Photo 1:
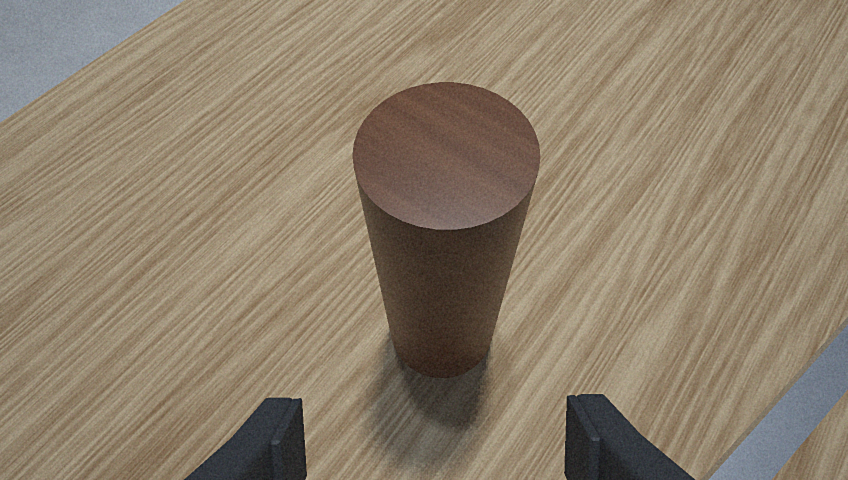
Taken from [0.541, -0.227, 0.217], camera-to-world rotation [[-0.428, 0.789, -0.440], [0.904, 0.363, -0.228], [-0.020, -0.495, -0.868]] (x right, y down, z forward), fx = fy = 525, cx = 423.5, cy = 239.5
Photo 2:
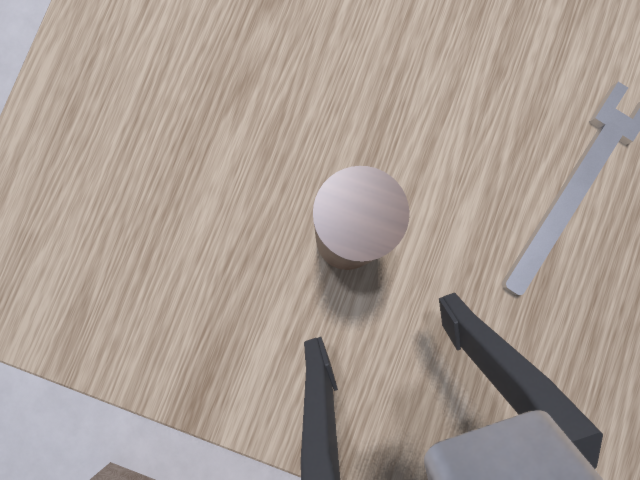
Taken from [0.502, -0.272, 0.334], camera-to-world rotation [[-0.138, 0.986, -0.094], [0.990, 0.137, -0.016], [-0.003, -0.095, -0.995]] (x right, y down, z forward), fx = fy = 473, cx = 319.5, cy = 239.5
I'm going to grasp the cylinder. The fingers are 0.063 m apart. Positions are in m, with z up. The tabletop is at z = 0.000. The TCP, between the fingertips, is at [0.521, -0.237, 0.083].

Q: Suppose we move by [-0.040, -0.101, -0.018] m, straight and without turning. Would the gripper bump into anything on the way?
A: Yes.

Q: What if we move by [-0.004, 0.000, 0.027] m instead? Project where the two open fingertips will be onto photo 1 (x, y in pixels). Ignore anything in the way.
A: [286, 396] and [599, 392]
